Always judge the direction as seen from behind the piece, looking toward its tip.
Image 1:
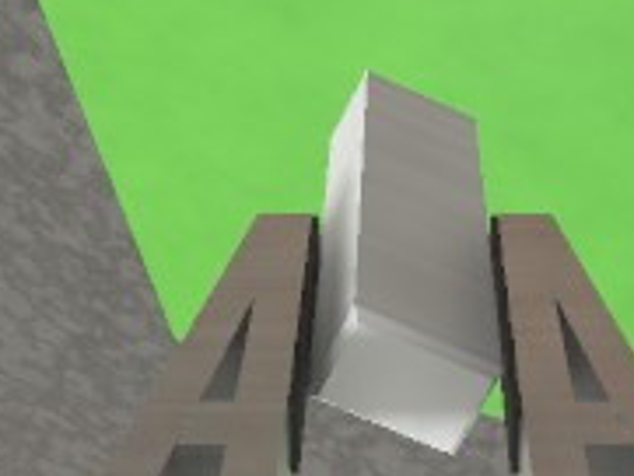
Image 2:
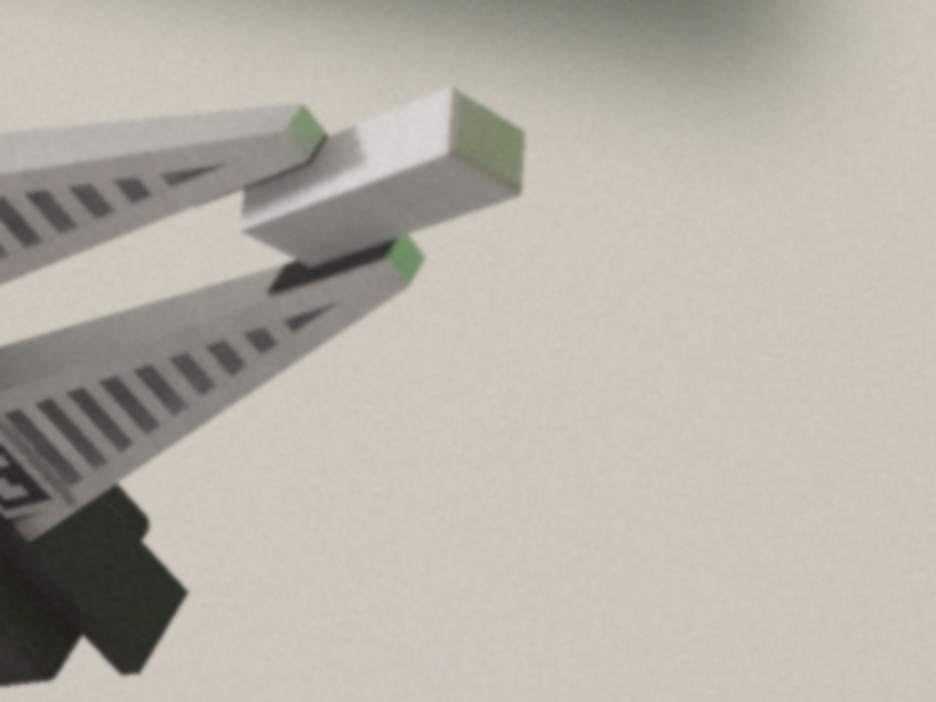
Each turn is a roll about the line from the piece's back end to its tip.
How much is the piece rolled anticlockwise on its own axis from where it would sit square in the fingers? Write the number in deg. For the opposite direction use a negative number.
-26
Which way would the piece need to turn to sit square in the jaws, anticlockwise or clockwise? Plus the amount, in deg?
26° anticlockwise
